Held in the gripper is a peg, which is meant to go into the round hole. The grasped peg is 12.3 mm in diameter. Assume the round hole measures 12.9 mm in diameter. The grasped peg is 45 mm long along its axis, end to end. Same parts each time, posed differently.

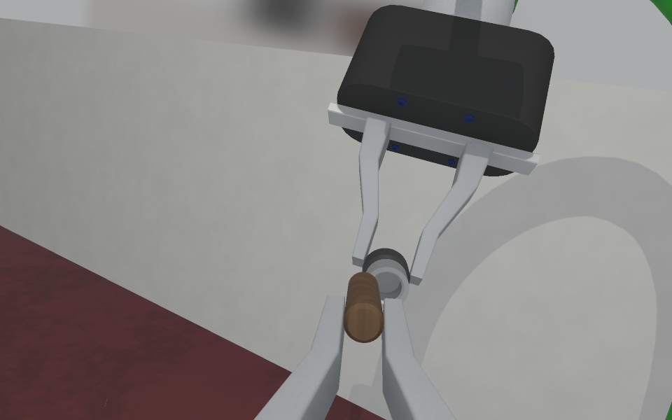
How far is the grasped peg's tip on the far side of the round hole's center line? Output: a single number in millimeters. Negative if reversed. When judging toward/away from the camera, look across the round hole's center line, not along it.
-5

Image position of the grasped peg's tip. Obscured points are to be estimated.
(363, 285)

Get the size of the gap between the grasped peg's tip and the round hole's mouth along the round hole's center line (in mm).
9

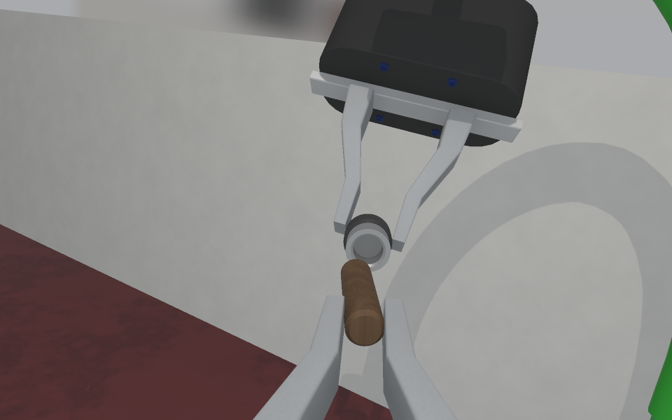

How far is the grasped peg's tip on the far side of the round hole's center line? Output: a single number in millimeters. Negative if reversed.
6

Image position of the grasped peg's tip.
(355, 272)

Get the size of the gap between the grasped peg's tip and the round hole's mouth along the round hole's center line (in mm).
9

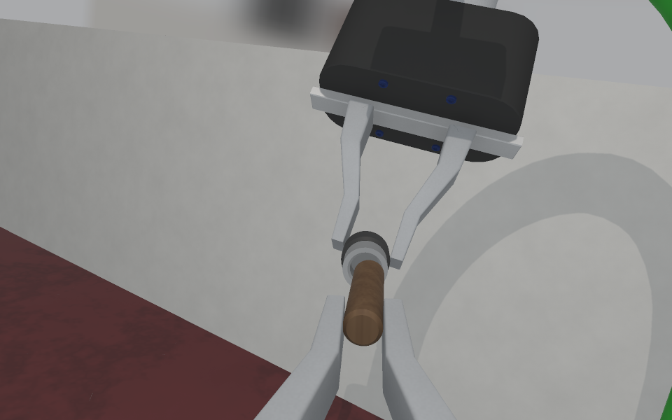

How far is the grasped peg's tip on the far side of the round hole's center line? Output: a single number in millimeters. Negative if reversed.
-1

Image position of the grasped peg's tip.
(369, 273)

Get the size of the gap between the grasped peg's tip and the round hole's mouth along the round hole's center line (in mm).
6

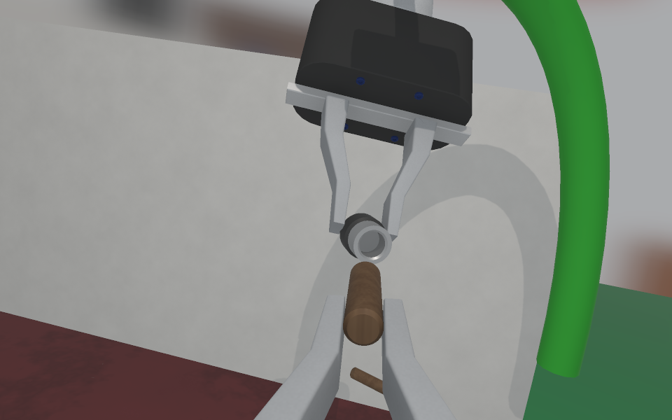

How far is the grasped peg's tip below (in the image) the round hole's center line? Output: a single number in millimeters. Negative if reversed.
4

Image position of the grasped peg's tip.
(365, 274)

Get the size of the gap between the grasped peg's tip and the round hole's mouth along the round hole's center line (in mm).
27

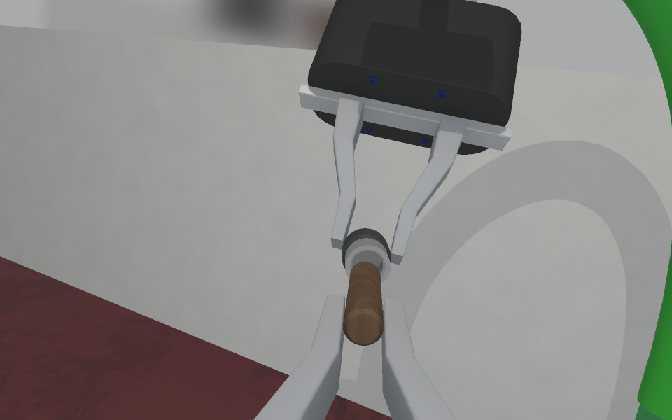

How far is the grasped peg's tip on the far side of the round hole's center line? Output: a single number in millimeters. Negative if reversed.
1

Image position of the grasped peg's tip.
(365, 274)

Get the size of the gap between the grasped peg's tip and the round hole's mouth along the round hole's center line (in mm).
6

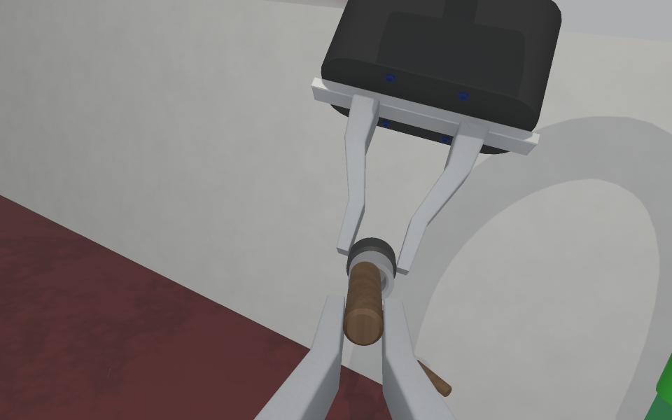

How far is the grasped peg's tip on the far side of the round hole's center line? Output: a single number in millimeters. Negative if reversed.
-4

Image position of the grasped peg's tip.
(365, 274)

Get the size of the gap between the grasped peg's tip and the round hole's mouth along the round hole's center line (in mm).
1

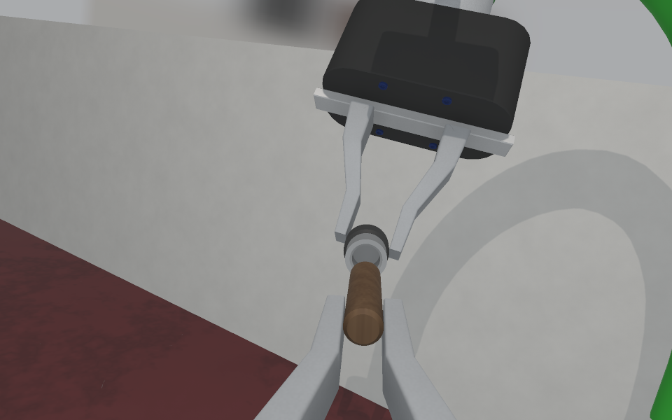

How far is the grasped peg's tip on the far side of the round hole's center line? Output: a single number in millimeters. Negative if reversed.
0

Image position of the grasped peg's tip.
(365, 274)

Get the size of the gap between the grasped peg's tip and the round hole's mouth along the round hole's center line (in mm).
19

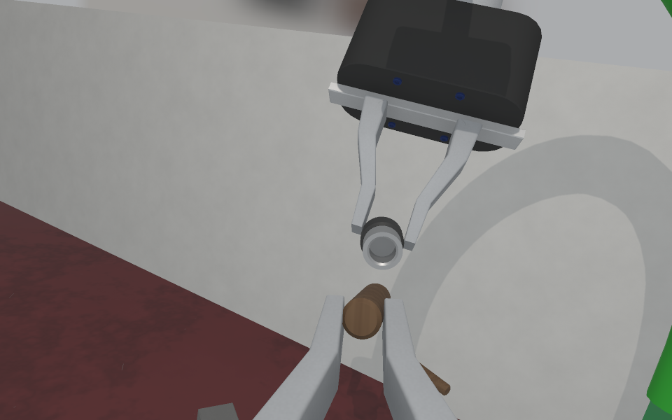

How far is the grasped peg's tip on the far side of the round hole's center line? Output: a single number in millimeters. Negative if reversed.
9

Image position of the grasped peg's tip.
(375, 298)

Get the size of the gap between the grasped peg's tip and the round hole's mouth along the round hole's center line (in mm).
31
